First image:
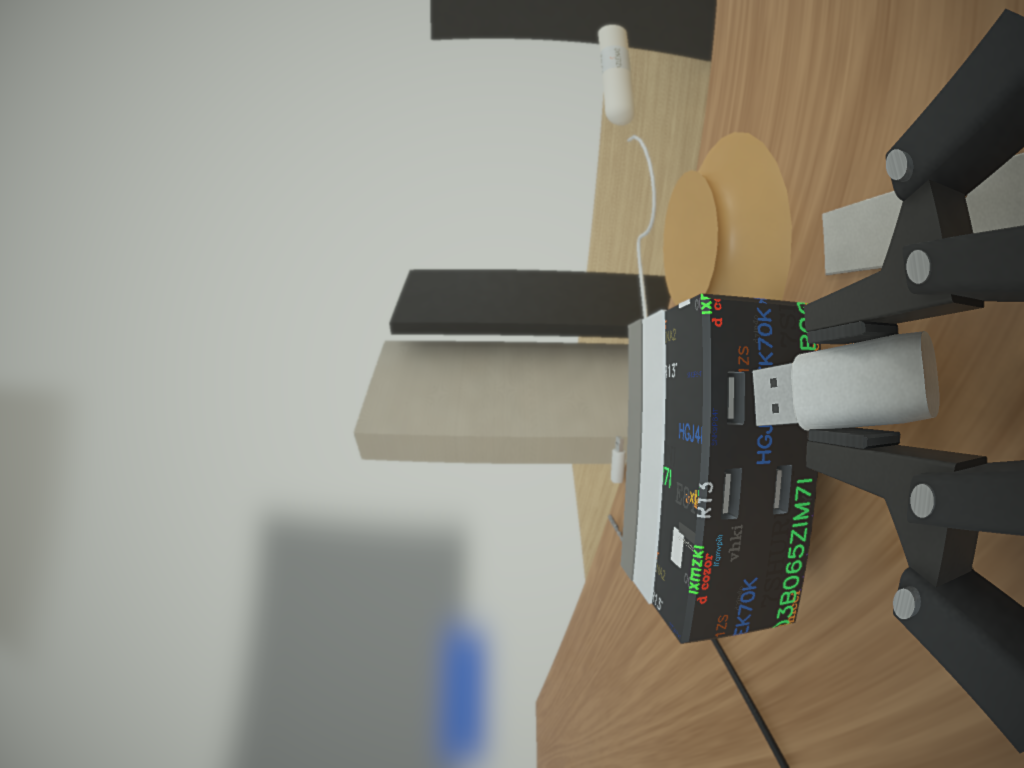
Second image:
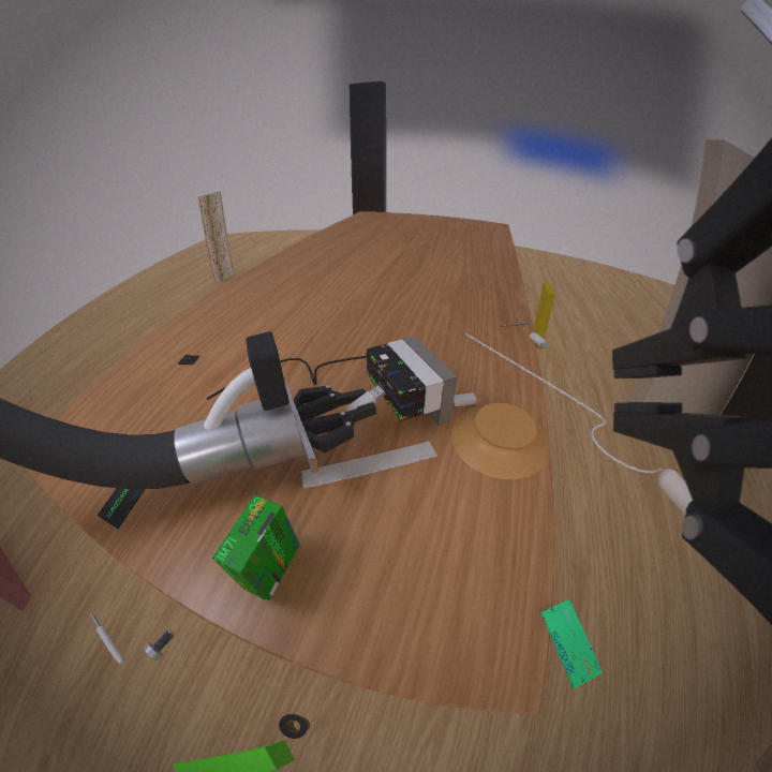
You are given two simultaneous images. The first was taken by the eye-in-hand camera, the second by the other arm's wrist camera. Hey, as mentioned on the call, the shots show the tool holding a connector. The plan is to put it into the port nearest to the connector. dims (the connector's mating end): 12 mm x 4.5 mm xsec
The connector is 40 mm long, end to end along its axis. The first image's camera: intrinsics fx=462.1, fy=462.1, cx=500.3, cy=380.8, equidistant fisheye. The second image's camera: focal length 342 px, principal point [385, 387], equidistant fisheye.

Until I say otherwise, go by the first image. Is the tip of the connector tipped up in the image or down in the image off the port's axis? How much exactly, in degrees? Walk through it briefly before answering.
Tip at [760, 398]
30 mm back along its center line: [882, 381]
If it were straight, that would be at [850, 400]
The difference has a component of 20.1 px up in the image
At about 5.94 px/mm, that's 20.1 / 5.94 = 3.4 mm
Its tail end leans asin(3.4 / 30) = 7° that way, so its tip points down in the image
So: down, 7°
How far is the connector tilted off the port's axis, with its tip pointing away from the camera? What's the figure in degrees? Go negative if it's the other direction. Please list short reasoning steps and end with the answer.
Tip at [760, 398]
30 mm back along its center line: [882, 381]
If it were straight, that would be at [850, 400]
The difference has a component of 39.3 px away from the camera
At about 3.75 px/mm, that's 39.3 / 3.75 = 10.5 mm
Its tail end leans asin(10.5 / 30) = 20° that way, so its tip points toward the camera
So: -20
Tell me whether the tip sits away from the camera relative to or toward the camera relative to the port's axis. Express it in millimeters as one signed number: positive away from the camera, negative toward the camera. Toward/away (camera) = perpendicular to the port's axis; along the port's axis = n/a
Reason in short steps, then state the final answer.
The first image: tip at [760, 398], port at [736, 398]
The second image: tip at [382, 389], port at [389, 386]
Let g be the gap along the axis, d the offset away from the first image's camera, and s the offset downward in the first image
s ≈ -0.1 mm
In the first image it looks 5.5 mm out along the axis: 0.49 g + 0.87 d = 5.5
In the second image it looks 8.5 mm out along the axis: 0.94 g + 0.23 d + 0.25 s = 8.5
Solving: g = 8.7 mm, d = 1.4 mm
So: 1.4
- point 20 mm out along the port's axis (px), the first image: [783, 399]
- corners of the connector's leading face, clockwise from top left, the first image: [751, 370], [763, 371], [767, 425], [755, 426]
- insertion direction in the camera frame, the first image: [0.00, 0.02, 1.00]
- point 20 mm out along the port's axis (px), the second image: [371, 391]
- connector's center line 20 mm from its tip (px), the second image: [365, 401]
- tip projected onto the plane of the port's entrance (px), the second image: [389, 387]
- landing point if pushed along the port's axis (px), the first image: [741, 397]
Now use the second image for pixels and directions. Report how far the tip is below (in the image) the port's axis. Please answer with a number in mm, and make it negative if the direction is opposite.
1.1
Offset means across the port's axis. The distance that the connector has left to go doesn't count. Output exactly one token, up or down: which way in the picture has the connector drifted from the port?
down
